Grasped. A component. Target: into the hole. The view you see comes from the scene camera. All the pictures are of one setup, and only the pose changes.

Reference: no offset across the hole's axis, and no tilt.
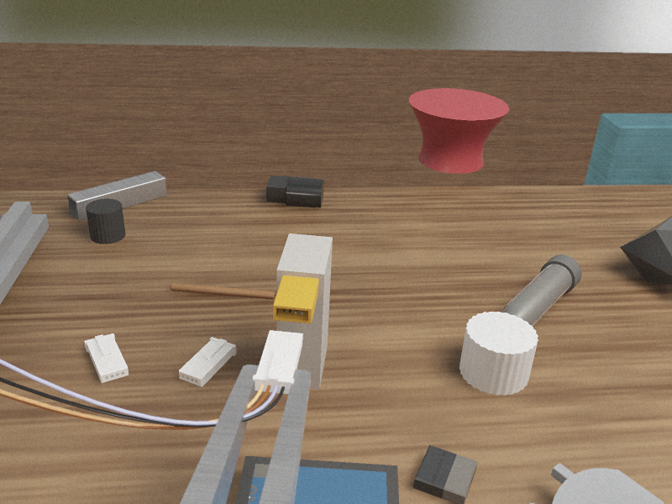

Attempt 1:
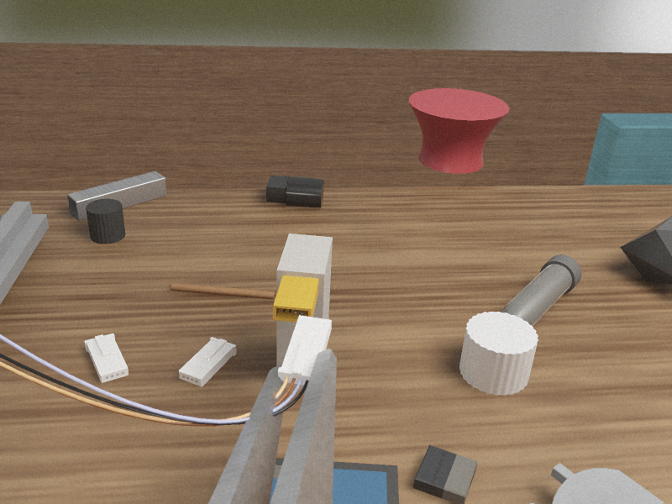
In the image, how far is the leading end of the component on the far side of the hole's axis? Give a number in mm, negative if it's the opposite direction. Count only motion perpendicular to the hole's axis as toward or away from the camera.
-5.3
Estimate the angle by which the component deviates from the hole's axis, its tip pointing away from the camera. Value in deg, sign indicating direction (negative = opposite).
-11.9
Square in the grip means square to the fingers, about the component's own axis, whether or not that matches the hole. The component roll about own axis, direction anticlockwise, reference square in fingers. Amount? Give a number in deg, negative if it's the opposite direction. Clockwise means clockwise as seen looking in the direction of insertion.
-26.8
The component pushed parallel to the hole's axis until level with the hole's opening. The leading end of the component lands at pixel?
(318, 310)

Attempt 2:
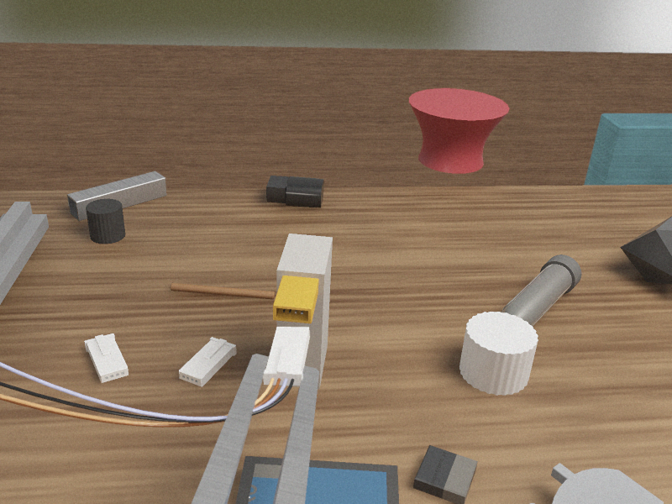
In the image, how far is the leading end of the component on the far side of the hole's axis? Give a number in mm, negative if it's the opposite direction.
+3.0
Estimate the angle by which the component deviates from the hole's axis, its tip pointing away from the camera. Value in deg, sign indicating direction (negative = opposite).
0.0
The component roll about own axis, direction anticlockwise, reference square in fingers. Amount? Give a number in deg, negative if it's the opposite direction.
+15.4
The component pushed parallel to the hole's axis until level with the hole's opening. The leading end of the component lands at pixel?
(296, 321)

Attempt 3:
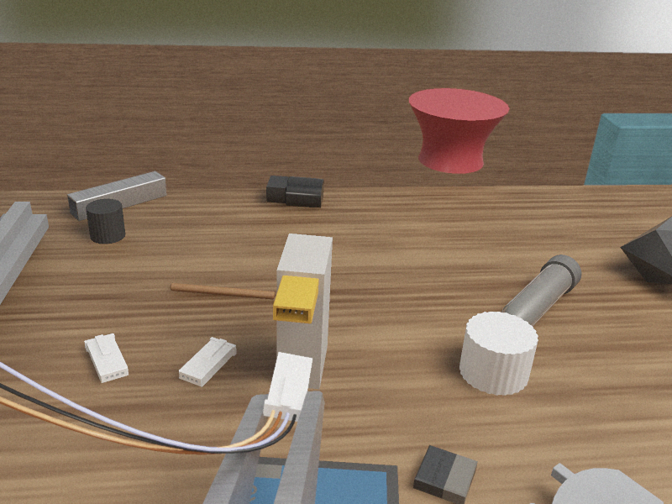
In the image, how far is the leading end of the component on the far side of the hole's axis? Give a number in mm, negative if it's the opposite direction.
+1.7
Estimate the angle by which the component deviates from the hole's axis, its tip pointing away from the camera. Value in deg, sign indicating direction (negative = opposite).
+1.0
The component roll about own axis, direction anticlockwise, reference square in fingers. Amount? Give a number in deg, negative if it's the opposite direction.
-20.4
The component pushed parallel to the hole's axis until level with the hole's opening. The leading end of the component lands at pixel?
(304, 320)

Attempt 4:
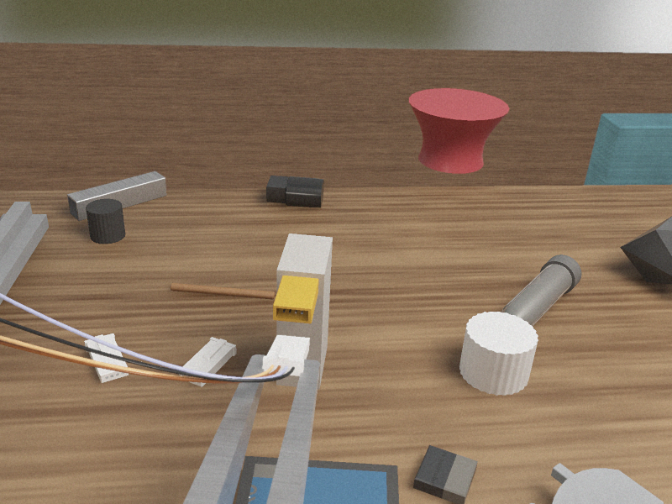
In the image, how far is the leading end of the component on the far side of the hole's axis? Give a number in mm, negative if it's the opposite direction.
+3.5
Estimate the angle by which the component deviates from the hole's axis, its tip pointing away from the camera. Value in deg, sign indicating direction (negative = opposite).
+19.7
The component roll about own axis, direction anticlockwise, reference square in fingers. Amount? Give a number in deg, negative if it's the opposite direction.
+0.1
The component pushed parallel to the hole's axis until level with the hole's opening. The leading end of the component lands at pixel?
(298, 323)

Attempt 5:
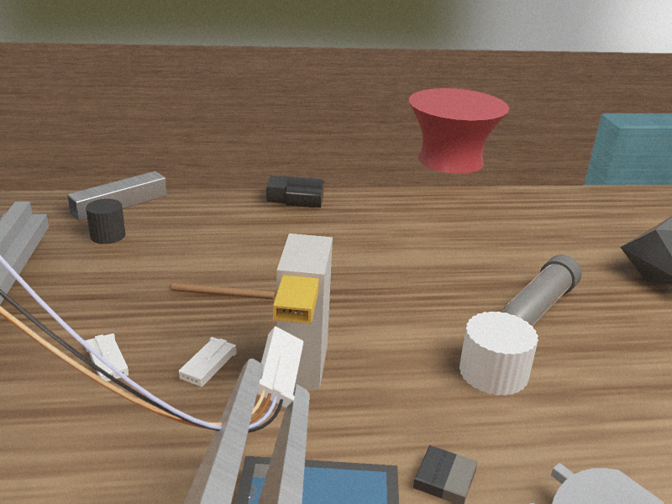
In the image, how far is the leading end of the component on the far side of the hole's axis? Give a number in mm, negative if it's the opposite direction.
0.0
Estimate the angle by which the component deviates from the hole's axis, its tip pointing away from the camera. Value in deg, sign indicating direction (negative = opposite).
-8.7
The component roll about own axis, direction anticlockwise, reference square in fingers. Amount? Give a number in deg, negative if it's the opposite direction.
-0.3
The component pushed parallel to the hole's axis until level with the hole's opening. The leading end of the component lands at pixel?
(292, 314)

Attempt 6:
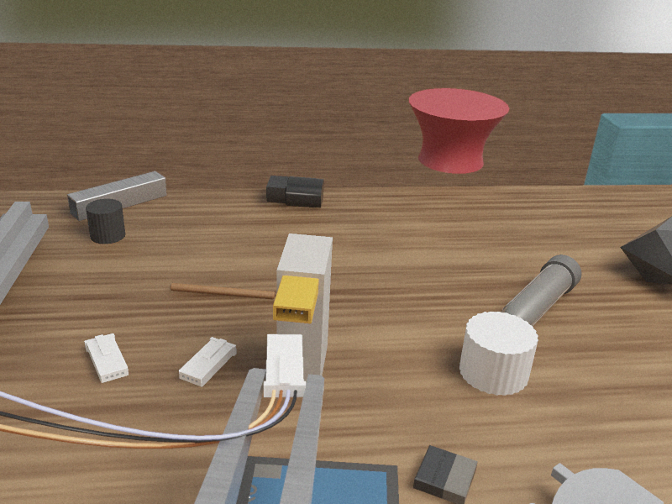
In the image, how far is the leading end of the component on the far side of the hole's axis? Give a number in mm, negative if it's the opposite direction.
-2.0
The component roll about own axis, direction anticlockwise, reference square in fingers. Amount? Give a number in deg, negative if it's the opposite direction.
0.0
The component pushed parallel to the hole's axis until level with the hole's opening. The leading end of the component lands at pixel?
(292, 310)
